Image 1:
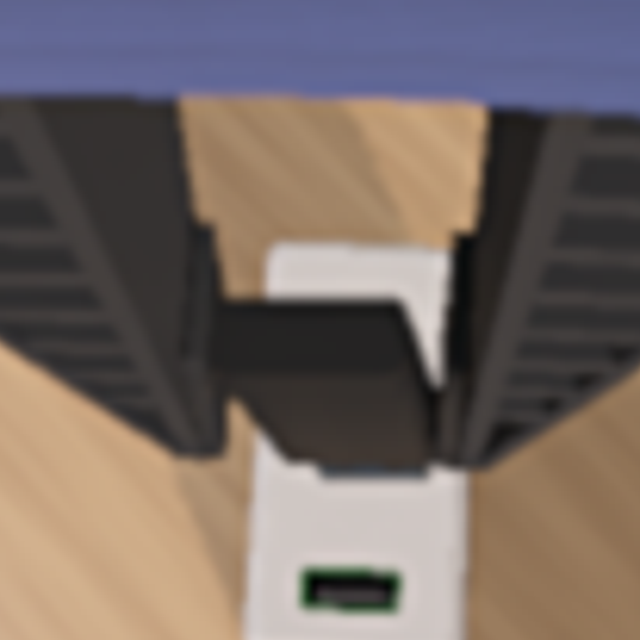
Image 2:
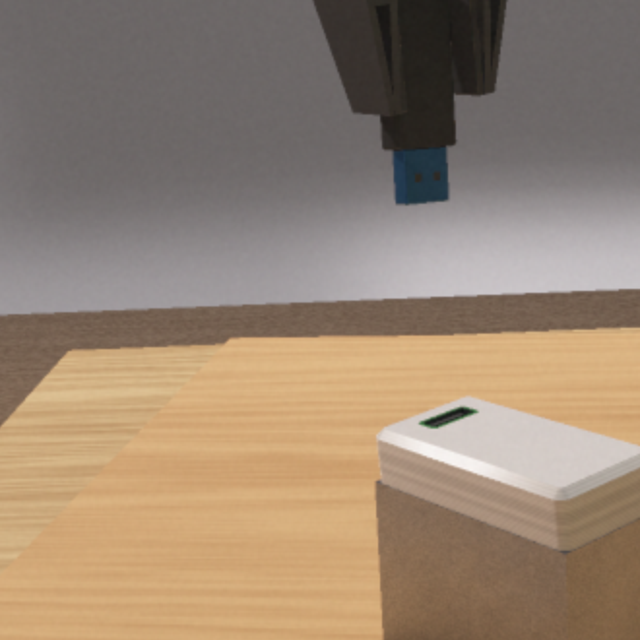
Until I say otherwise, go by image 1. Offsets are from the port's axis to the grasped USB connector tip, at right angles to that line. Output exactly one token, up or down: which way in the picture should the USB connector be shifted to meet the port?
down

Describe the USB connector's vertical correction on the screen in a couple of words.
Move it down

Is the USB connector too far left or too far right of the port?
right

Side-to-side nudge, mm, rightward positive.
-3 mm

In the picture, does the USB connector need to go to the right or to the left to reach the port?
It needs to go to the left.

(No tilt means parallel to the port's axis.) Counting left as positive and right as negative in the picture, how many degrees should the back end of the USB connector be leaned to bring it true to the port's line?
-8°

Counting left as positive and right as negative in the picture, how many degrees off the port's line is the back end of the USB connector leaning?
8°

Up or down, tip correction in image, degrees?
Down 4°
